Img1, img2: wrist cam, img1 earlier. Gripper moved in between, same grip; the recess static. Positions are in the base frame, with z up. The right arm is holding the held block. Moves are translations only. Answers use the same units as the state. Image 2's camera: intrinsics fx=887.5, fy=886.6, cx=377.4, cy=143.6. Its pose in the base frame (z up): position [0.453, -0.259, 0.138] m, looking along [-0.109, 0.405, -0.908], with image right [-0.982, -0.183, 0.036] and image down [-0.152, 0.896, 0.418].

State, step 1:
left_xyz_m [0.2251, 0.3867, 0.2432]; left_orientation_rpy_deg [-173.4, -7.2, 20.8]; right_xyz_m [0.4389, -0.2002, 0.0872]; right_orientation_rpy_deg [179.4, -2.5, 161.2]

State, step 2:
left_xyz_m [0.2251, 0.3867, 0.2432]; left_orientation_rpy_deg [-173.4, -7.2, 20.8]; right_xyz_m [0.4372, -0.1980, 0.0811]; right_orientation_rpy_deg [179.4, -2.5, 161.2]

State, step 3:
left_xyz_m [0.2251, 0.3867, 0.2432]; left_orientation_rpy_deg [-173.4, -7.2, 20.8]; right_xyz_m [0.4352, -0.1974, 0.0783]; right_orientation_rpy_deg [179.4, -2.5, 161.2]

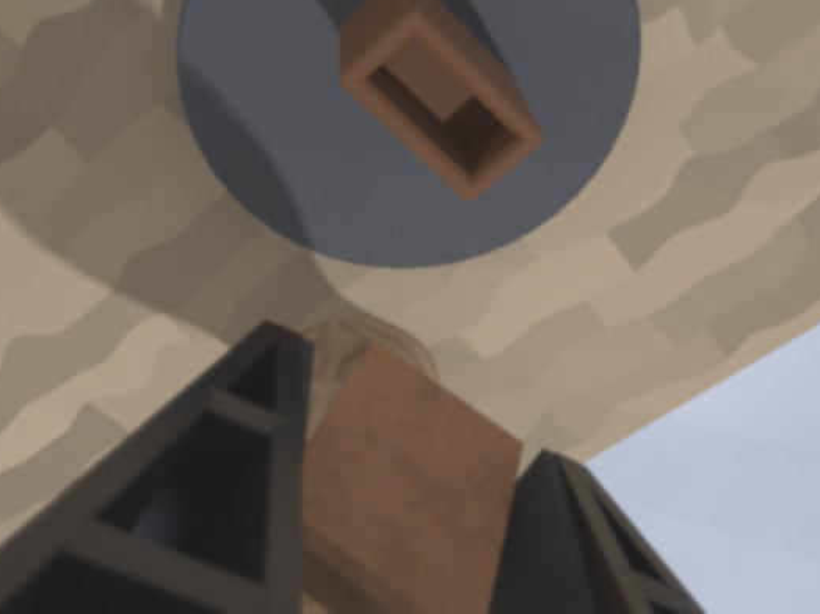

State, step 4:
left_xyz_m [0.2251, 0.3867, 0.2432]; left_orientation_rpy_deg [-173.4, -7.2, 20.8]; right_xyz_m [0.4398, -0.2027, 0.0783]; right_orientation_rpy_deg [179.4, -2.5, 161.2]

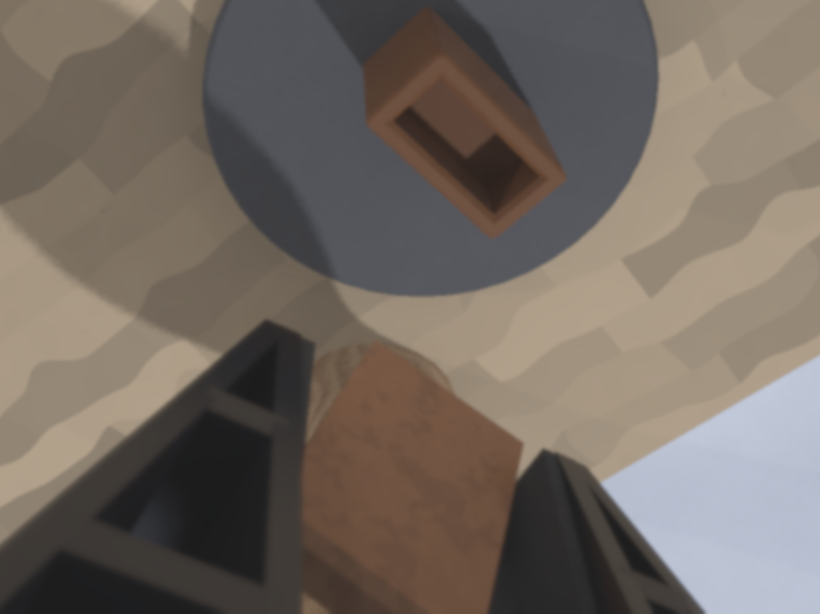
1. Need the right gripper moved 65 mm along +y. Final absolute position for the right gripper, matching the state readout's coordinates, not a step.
[0.4398, -0.1377, 0.0783]
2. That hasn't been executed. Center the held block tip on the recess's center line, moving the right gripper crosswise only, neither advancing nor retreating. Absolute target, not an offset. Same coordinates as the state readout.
[0.4336, -0.2127, 0.0783]
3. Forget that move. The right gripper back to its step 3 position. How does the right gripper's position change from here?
[-0.0046, 0.0053, 0.0000]
